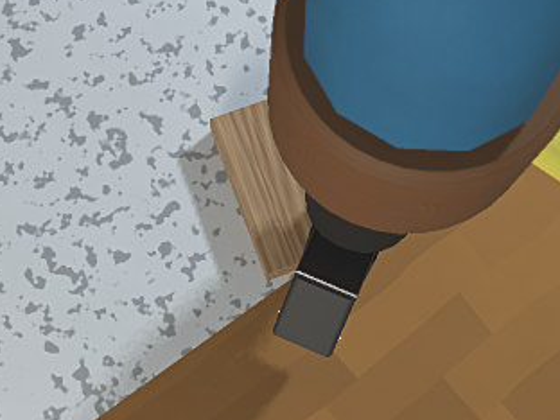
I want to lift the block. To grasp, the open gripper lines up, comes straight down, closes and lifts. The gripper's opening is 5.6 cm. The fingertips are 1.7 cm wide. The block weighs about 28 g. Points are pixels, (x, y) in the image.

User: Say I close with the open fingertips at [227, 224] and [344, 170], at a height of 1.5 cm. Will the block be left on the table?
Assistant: No.
